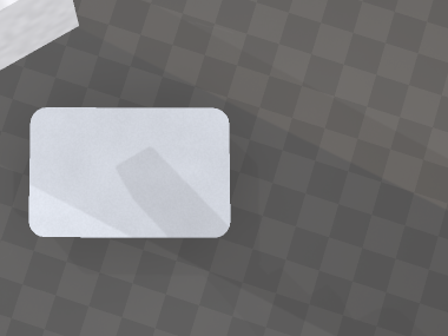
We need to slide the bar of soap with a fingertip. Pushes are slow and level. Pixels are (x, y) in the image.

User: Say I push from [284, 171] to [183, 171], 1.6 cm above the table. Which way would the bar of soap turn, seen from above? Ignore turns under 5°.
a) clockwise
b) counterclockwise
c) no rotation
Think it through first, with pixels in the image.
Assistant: In the image, it goes mostly left.
The center of mass is at [128, 172].
The push's line passes through the center of mass.
Pushing left, through the center of mass, slides it with almost no turn.
Answer: c
